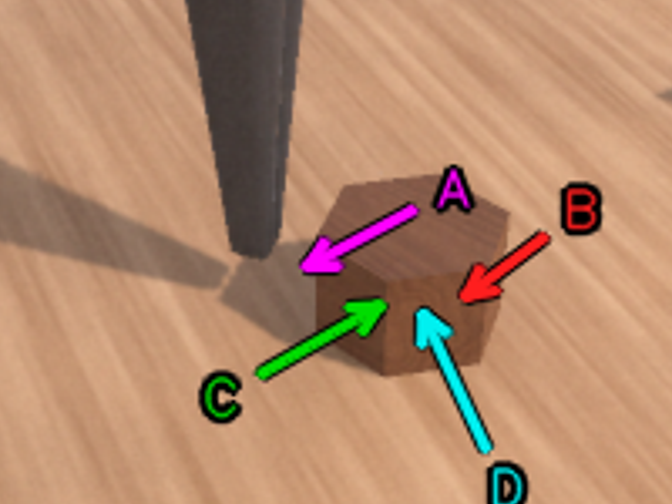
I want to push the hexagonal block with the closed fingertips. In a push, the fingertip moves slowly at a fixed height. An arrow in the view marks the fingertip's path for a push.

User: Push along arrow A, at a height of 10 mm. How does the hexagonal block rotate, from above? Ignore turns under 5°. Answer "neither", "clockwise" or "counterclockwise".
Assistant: counterclockwise
